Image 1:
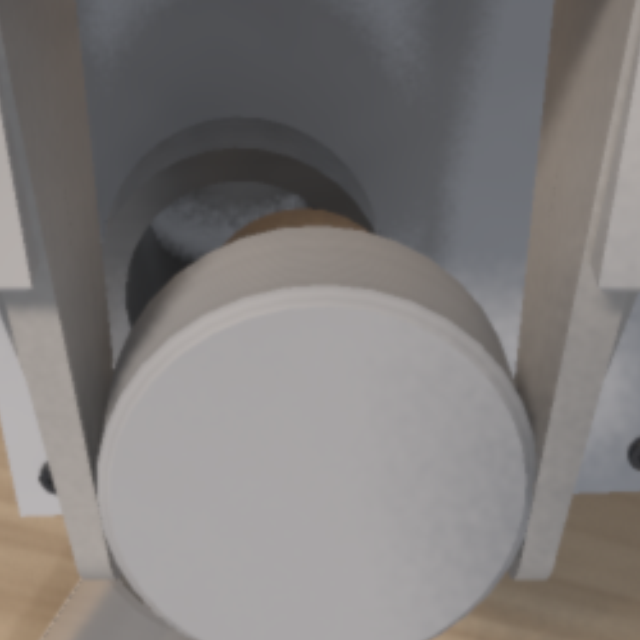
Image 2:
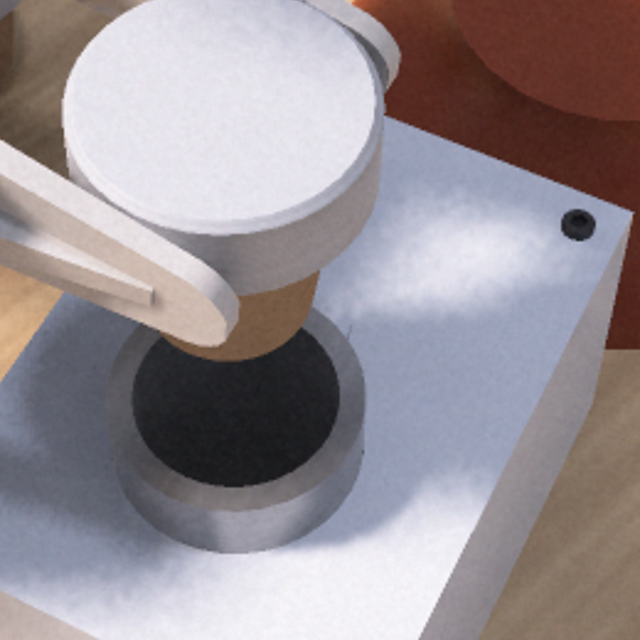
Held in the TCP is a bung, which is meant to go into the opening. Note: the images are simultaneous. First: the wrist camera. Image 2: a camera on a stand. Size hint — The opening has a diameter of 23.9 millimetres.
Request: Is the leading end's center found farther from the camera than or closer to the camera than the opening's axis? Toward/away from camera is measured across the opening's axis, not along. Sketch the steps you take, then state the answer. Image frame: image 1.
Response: Image 1: leading end at (301, 314), opening at (243, 303)
Image 2: leading end at (228, 288), opening at (235, 394)
Let g be the gap along the axis, d the offset away from image 1's camera, and s the offset to the right in image 1
s ≈ 5.6 mm
In image 1 it looks 0.8 mm out along the axis: 0.38 g + 0.92 d - 0.05 s = 0.8
In image 2 it looks 11.8 mm out along the axis: 0.52 g - 0.44 d + 0.73 s = 11.8
Solving: g = 11.7 mm, d = -3.7 mm
Answer: Closer
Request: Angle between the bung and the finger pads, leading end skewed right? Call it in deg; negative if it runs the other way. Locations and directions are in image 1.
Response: -3
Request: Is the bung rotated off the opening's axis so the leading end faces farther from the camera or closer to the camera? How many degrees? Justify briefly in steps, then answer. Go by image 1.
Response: If it were straight, the bung would be seen about 23° from end-on
It's seen about 24° from end-on
Its rear end leans 24 - 23 = 1° farther from the camera, so its leading end points closer to the camera
Answer: Closer, 1°
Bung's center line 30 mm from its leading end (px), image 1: (316, 483)
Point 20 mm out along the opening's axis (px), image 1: (243, 393)
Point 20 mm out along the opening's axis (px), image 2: (231, 296)
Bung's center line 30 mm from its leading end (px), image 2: (224, 120)
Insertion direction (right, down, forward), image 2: [0.00, 0.63, 0.78]
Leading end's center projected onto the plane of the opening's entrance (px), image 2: (231, 345)
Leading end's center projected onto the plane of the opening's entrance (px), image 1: (297, 266)
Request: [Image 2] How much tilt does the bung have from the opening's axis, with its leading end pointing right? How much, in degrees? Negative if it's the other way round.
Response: -1
